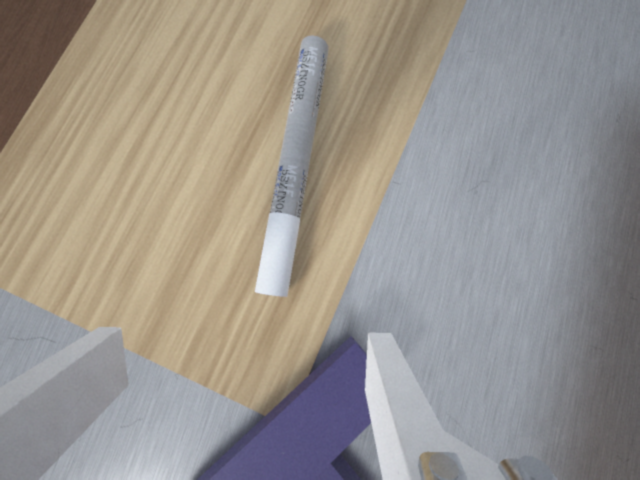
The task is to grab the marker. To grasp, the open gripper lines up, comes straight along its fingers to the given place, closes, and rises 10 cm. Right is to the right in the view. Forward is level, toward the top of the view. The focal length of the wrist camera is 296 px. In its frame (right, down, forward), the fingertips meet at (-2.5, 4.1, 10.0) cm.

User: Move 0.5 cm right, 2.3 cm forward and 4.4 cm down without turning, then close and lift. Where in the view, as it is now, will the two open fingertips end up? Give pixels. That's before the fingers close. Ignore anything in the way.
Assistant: (198, 286) and (362, 290)

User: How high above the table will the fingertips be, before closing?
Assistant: 0.9 cm

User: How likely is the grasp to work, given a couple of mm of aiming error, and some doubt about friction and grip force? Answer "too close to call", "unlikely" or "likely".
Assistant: too close to call
